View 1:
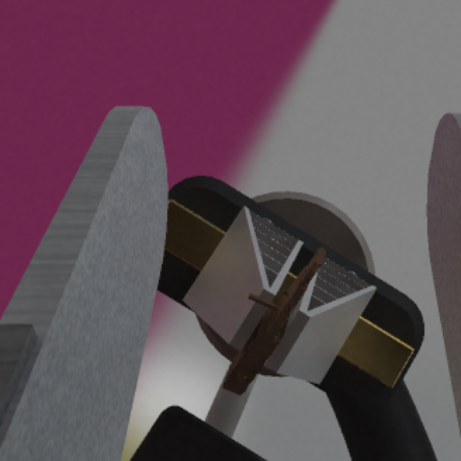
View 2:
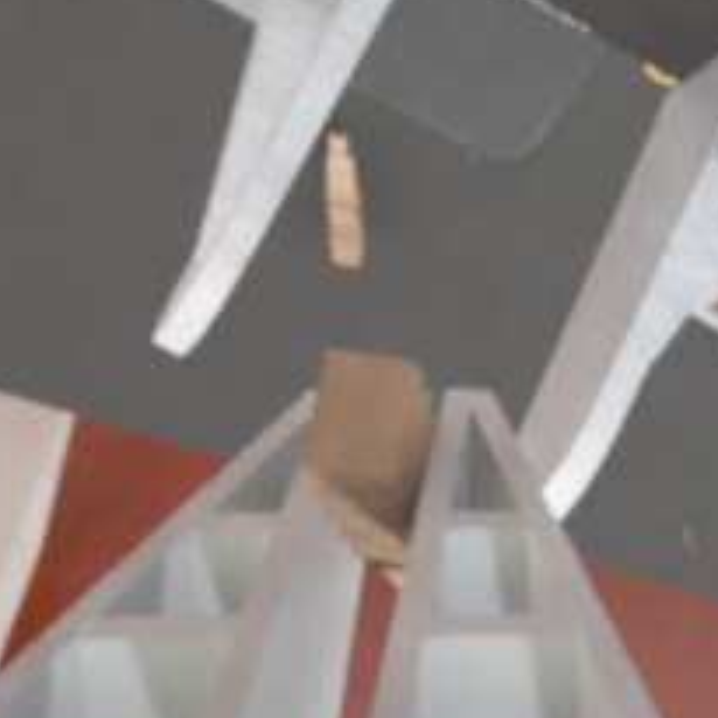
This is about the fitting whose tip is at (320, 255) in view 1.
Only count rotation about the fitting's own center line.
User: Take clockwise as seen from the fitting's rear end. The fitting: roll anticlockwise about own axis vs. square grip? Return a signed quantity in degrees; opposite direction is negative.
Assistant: -9

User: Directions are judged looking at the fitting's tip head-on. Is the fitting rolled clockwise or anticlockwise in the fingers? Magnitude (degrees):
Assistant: Anticlockwise, 9 degrees
